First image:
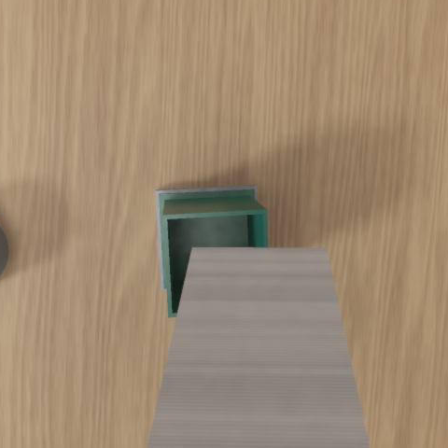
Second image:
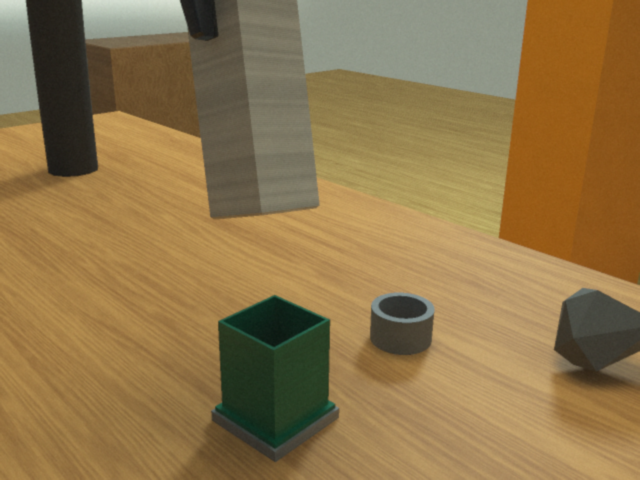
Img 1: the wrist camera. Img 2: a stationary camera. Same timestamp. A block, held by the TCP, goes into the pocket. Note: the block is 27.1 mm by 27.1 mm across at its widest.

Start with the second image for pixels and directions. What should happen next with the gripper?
Tilt the block's rear end 6° right and 19° toward the camera, pivoting on its leading end. Shift the block 3 mm right and 5 mm away from the camera. Then guide it straight in.
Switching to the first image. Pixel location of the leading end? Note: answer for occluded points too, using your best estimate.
(258, 301)
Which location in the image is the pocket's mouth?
(217, 263)
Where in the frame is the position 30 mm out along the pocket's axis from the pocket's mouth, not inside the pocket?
(227, 292)
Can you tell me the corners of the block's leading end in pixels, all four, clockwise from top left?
(197, 248), (321, 249), (315, 349), (202, 347)
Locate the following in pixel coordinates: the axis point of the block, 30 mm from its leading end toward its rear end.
(258, 407)
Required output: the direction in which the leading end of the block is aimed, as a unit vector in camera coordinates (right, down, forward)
[0.03, -0.41, 0.91]
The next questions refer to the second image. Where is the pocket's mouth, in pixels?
(274, 320)
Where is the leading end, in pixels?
(265, 214)
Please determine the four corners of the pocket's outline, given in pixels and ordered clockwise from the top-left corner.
(222, 321), (274, 296), (325, 319), (273, 347)
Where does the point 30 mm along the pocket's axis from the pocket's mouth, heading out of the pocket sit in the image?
(273, 247)
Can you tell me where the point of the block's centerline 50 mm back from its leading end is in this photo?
(248, 69)
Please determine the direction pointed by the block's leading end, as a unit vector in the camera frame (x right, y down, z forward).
[0.11, 0.99, 0.07]
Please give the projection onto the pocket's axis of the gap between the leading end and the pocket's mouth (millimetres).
45 mm
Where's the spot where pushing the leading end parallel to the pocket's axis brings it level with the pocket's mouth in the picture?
(267, 327)
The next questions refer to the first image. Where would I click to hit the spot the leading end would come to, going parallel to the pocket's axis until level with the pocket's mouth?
(235, 256)
